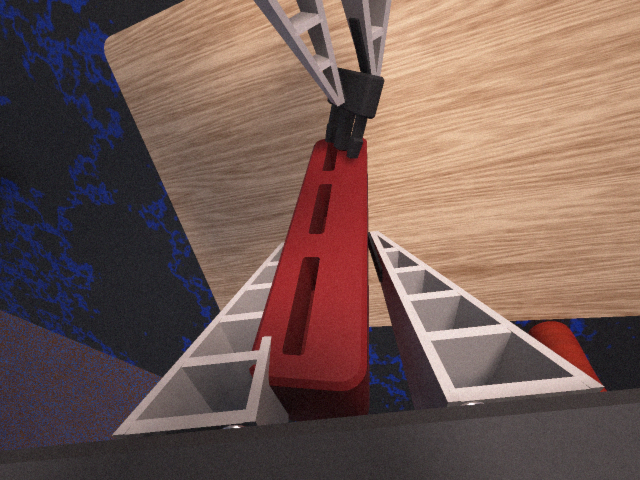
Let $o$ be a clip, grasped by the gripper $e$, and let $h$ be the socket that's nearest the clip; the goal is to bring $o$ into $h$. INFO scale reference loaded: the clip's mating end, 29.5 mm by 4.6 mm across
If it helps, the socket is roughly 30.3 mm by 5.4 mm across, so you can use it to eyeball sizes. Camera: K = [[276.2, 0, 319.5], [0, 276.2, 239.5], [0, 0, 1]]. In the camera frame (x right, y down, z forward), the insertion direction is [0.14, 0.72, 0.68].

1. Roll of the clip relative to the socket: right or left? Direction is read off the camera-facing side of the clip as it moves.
Right
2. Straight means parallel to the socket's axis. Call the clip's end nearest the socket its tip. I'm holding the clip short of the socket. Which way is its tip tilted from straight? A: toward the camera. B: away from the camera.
A
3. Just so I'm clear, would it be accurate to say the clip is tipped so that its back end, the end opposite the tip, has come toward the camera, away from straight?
No
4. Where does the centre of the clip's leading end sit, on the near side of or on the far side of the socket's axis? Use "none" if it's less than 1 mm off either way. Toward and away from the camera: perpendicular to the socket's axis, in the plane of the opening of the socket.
none
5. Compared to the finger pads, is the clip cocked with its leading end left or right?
Left
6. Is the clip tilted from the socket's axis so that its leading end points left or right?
Left
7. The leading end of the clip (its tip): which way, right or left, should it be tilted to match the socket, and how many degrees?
Right, 18°
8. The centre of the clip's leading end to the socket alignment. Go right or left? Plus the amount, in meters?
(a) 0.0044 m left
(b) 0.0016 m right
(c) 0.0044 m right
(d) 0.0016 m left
a
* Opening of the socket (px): (331, 154)
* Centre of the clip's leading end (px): (340, 149)
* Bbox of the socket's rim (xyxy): [322, 140, 339, 171]
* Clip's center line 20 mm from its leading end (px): (350, 102)
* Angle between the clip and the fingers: 35 deg
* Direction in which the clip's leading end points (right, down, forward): [-0.18, 0.83, 0.53]
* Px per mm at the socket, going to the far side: 1.0
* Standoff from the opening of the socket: 0.0020 m
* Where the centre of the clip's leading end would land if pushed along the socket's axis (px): (340, 153)
